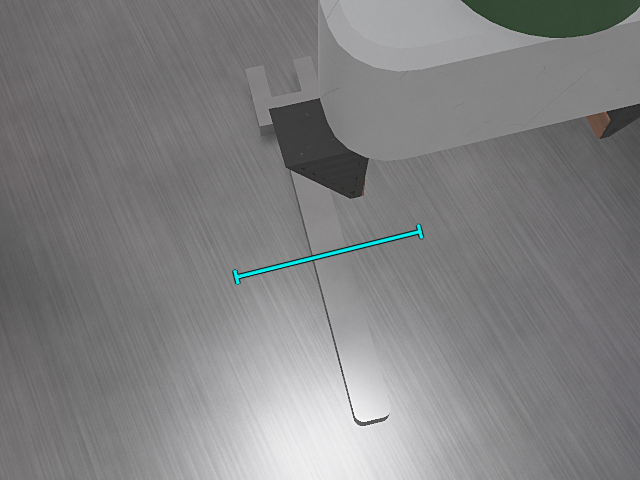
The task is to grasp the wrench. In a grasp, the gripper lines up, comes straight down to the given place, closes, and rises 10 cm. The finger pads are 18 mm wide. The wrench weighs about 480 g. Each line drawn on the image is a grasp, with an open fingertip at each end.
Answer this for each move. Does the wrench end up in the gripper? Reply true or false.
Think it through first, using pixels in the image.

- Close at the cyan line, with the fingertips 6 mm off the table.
Open fingertips: (236, 277) and (419, 231)
Way in: clear.
The fingers overlap it by 5 mm from their tips.
Width at the pads: 19 mm
Once gripped, the pads press on it head-on.
Weight: about 480 g
Center of mass: (316, 209), 30 mm horizontally from the middle of where it's gripped
The pads can hold that.
Answer: true
